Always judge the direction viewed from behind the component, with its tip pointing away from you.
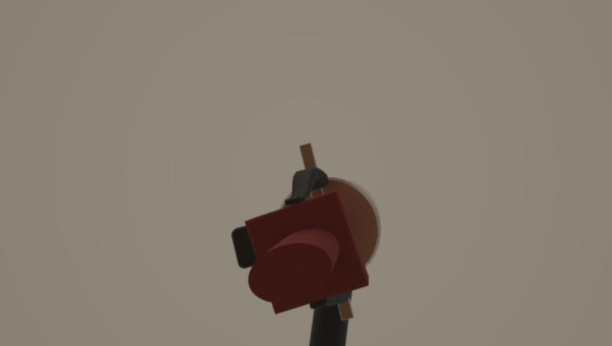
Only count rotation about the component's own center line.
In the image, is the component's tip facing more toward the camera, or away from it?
toward
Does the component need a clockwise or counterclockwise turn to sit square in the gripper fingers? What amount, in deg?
5 deg counterclockwise
